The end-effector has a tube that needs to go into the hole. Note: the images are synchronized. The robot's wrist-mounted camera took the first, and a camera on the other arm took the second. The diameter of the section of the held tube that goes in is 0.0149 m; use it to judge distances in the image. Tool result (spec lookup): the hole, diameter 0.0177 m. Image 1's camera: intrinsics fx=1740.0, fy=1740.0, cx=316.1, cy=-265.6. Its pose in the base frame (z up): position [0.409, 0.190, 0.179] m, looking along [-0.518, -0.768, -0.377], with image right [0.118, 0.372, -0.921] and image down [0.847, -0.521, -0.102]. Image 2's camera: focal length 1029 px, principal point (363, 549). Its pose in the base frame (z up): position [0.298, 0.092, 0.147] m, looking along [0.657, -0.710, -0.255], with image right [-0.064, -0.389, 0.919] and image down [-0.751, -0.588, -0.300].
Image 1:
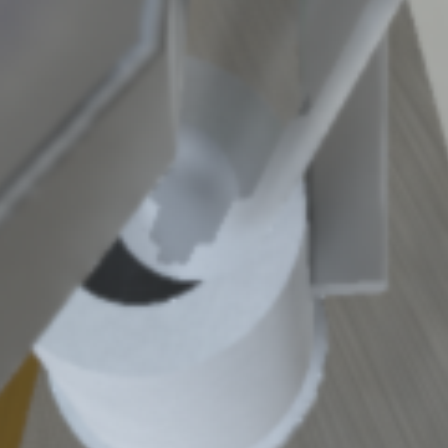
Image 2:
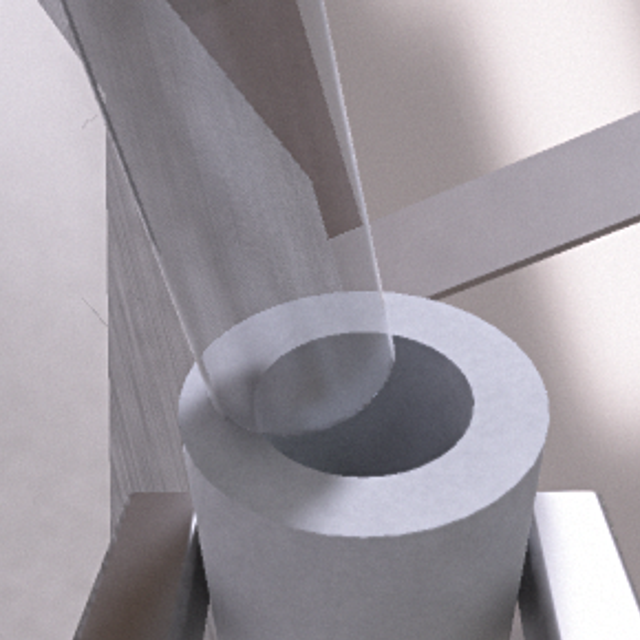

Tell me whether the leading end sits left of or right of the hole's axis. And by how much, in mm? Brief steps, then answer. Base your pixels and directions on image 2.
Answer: Leading end at (303, 378), hole at (363, 399)
Gap along the axis ≈ 2.0 mm
Pushed straight in, it lands at (304, 398)
Its miss has a component of 58.7 px left
Scale that way ≈ 12.44 px/mm
Offset = 58.7 / 12.44 = 4.7 mm
So: 4.7 mm left
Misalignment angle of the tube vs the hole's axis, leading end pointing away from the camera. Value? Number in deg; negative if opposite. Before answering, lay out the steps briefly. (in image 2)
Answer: If it were straight, the tube would be seen about 51° from end-on
It's seen about 53° from end-on
Its back end leans 53 - 51 = 2° away from the camera, so its leading end points toward the camera
So: -2
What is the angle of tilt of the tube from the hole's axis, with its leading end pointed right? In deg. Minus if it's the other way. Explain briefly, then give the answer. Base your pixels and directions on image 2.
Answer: Leading end at (303, 378)
20 mm back along its center line: (233, 137)
If it were straight, that would be at (290, 135)
The difference has a component of 57.1 px left
At about 15.51 px/mm, that's 57.1 / 15.51 = 3.7 mm
Its back end leans asin(3.7 / 20) = 11° that way, so its leading end points right
So: 11
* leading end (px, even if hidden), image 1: (192, 198)
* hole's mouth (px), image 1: (142, 206)
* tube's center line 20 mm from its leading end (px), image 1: (220, 129)
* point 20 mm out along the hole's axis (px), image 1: (117, 135)
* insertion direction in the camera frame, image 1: [0.02, 0.52, 0.85]
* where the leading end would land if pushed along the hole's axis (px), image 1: (194, 204)
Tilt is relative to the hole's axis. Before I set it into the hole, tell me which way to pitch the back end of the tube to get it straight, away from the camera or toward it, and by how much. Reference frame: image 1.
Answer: Away from the camera by 4°
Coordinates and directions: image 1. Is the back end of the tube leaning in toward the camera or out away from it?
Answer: toward
